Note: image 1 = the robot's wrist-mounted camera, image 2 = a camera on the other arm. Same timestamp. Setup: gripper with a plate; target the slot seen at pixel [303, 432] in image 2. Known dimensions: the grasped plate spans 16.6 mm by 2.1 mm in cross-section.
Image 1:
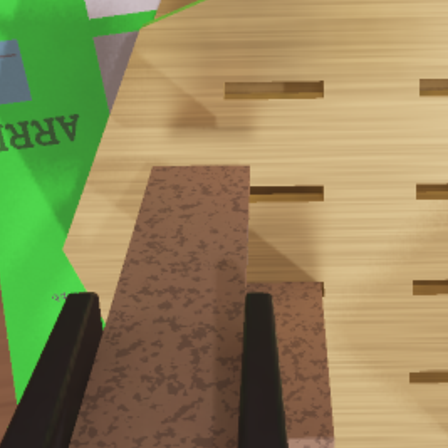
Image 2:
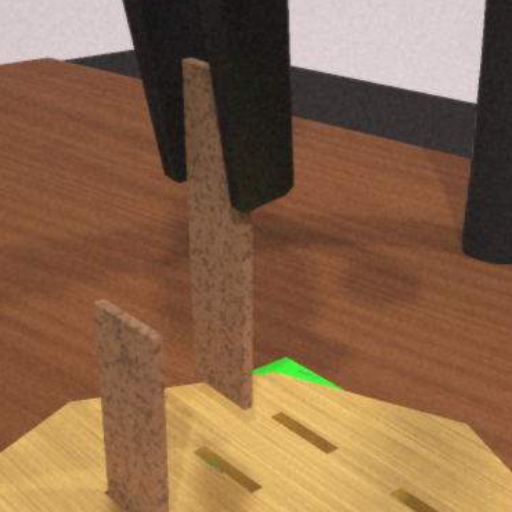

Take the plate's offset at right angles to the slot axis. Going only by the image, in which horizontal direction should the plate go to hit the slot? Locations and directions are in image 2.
Rightward
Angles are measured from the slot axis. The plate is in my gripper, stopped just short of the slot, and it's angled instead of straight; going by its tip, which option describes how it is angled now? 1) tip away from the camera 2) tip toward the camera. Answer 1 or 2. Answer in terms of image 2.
1
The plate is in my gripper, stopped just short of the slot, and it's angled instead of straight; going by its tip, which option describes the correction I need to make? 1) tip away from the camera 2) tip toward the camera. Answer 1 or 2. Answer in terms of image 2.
2
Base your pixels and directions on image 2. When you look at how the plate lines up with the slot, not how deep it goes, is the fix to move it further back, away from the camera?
No
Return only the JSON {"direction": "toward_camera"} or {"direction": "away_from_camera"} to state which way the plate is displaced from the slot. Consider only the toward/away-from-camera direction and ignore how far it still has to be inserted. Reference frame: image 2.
{"direction": "away_from_camera"}
